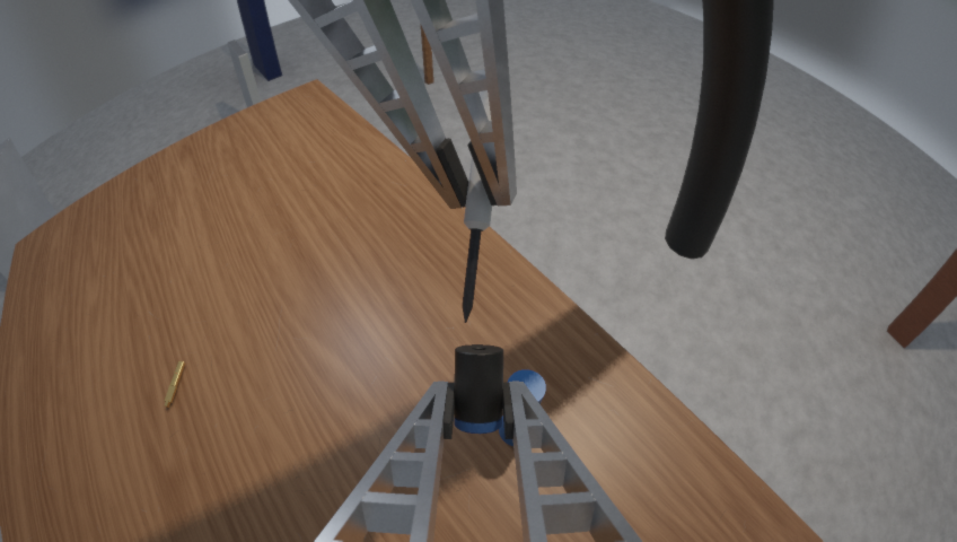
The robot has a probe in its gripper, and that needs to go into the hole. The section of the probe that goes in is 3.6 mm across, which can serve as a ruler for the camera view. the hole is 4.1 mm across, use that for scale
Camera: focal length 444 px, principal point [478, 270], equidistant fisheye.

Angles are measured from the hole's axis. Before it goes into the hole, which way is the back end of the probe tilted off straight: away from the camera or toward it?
The back end is tilted 8° away from the camera.
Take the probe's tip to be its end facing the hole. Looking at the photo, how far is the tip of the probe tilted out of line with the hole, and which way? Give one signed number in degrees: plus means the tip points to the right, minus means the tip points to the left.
-6°
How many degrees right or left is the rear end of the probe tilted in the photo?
6° right.
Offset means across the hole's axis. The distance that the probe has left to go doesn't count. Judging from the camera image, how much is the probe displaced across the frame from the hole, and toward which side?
5 mm toward the left
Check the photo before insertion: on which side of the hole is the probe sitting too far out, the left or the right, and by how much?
The left, 5 mm
